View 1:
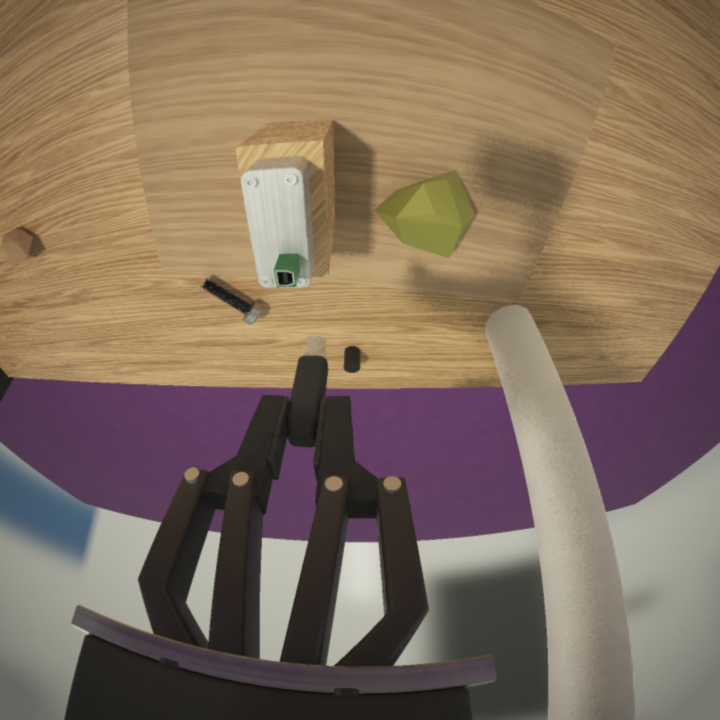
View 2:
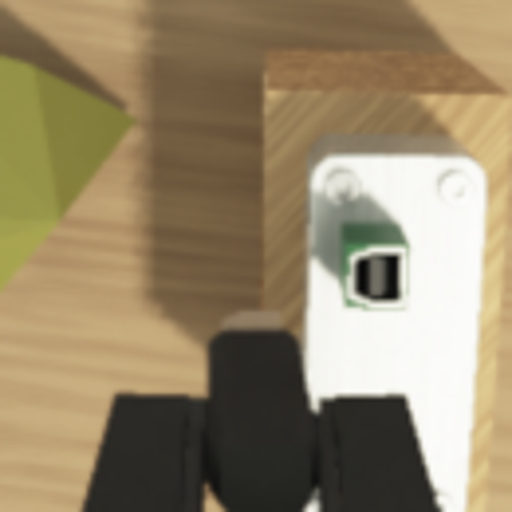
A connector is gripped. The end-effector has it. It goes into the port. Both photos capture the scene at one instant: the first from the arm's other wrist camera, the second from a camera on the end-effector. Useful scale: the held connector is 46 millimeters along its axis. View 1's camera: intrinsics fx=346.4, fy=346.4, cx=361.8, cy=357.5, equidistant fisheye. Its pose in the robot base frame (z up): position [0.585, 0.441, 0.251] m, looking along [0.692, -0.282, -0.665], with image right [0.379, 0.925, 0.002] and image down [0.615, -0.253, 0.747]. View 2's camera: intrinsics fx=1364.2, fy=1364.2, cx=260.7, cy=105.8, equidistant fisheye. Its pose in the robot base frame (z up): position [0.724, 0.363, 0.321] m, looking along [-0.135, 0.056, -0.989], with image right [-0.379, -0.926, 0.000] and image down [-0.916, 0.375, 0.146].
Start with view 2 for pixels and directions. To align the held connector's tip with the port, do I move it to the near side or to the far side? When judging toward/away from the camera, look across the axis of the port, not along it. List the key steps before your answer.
View 2: leading end at (250, 339), port at (377, 277)
View 1: leading end at (317, 342), port at (285, 278)
Let g be the gap along the axis, d the offset away from view 2's camera, and s the offset to the right in view 2
s ≈ -19.4 mm
In view 2 it looks 2.9 mm out along the axis: 0.28 g + 0.95 d + 0.15 s = 2.9
In view 1 it looks 21.8 mm out along the axis: 0.6 g - 0.69 d + 0.4 s = 21.8
Solving: g = 42.0 mm, d = -6.3 mm
Answer: Far side
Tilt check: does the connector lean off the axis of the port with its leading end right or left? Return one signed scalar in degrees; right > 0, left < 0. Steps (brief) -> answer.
Leading end at (250, 339)
30 mm back along its center line: (259, 423)
If it were straight, that would be at (248, 424)
The difference has a component of 10.7 px right
At about 9.13 px/mm, that's 10.7 / 9.13 = 1.2 mm
Its back end leans asin(1.2 / 30) = 2° that way, so its leading end points left
Answer: -2
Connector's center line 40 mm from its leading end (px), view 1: (303, 426)
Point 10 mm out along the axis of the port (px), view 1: (281, 290)
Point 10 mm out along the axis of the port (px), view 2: (382, 294)
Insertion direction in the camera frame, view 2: [0.00, -0.15, 0.99]
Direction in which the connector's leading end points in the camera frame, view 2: [-0.04, -0.14, 0.99]
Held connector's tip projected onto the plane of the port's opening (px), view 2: (252, 257)
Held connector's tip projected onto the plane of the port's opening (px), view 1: (325, 282)
